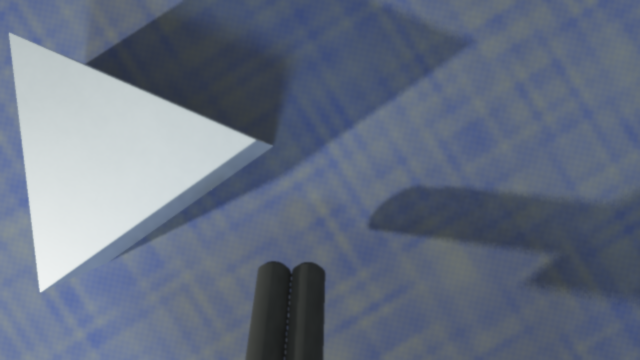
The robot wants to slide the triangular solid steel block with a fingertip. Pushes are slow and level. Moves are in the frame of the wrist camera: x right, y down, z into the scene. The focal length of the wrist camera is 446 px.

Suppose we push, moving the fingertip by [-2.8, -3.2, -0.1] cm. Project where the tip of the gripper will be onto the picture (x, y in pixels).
[190, 152]

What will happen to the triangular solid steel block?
It slides, and turns counterclockwise by about 15° (seen from above).

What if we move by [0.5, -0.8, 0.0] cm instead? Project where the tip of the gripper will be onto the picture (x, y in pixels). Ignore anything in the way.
[311, 240]
